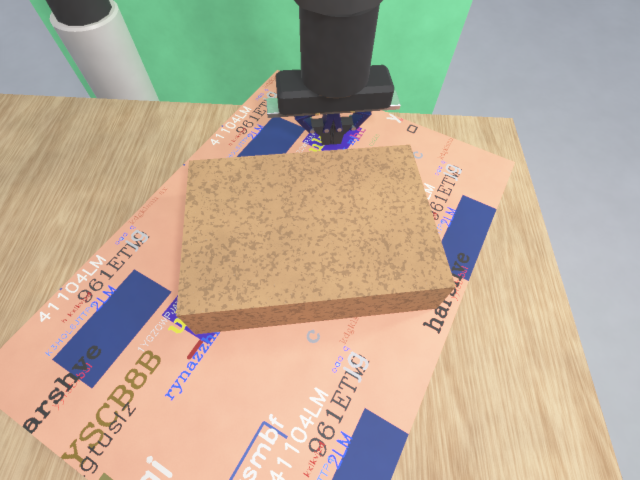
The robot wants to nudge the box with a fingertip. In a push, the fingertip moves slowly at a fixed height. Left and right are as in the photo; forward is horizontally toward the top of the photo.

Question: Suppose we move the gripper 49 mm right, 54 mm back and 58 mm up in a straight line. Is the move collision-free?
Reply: Yes.
